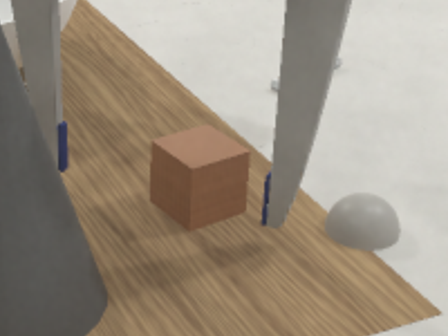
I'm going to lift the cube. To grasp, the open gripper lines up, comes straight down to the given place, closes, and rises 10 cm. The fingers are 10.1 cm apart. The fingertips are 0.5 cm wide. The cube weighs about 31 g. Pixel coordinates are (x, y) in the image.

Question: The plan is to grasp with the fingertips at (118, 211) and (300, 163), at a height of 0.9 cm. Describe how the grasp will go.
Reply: It's held firmly, and lifts cleanly.
